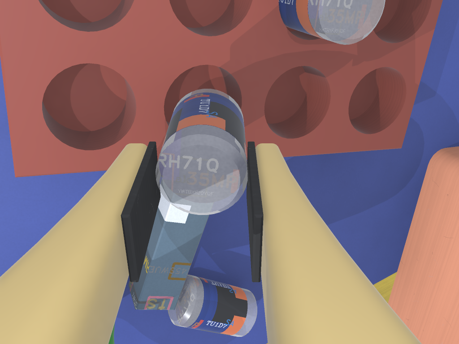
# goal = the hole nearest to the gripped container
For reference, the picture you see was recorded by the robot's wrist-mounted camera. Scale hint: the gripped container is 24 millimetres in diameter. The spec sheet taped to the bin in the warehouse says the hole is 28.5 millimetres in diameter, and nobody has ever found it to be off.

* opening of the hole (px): (204, 105)
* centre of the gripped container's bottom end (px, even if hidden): (208, 121)
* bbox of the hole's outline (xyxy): [164, 65, 241, 143]
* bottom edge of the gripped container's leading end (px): (208, 148)
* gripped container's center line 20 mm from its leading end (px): (205, 146)
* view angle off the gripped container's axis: 22°
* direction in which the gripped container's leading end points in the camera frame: [0.00, -0.47, 0.88]
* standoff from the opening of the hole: 6.6 mm
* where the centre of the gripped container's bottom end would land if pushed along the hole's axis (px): (201, 114)
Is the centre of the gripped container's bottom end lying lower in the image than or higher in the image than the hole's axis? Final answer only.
lower
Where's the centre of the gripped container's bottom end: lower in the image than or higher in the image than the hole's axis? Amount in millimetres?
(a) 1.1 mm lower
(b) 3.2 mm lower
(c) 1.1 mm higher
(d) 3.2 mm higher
b
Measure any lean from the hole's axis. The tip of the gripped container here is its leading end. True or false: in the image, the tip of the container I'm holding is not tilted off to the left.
True
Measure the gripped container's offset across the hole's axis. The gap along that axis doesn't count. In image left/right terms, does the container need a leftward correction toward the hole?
No
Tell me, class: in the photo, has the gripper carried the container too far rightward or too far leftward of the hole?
It has carried it too far leftward.
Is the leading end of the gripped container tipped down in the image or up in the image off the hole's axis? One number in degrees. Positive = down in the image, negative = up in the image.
-1
